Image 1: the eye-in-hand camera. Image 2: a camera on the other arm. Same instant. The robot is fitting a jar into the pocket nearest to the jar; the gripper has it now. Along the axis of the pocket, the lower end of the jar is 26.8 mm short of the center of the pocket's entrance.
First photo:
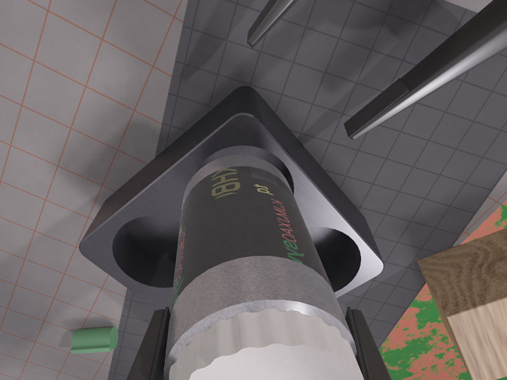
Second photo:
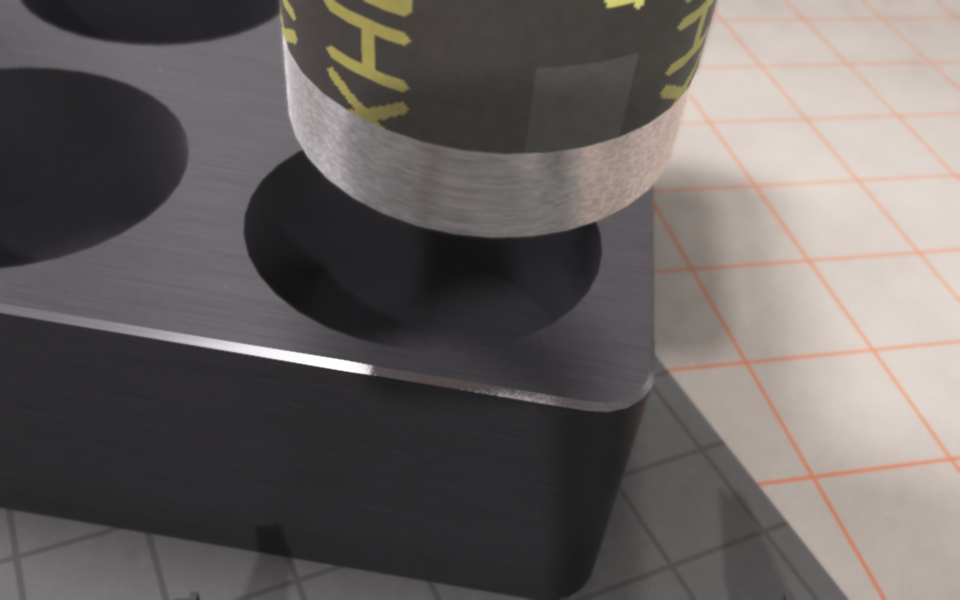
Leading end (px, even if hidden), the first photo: (237, 204)
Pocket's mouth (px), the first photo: (243, 191)
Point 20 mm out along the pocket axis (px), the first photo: (242, 209)
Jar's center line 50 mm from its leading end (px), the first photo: (245, 258)
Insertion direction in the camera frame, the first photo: [0.00, -0.51, 0.86]
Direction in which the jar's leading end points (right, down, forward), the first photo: [-0.10, -0.45, 0.89]
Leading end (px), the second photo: (483, 110)
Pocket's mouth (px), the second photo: (426, 224)
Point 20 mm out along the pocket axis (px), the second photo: (434, 127)
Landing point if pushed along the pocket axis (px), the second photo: (466, 244)
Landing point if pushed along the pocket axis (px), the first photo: (239, 180)

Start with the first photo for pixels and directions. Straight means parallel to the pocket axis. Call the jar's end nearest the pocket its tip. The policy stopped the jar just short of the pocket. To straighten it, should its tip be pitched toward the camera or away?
Its tip should be pitched toward the camera.

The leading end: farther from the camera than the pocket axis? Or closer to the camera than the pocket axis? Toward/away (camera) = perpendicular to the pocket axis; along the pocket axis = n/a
Closer

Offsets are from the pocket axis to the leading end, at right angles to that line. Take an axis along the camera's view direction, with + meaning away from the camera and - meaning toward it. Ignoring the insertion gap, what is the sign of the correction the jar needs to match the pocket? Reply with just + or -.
+

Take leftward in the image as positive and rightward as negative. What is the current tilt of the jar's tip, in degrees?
6°

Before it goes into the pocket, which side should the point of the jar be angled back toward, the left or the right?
It should be angled back toward the right.

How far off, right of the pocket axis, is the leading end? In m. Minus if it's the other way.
-0.003

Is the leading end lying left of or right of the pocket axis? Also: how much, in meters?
Left, 0.003 m

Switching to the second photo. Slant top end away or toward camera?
away

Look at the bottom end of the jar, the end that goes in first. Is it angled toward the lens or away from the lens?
away
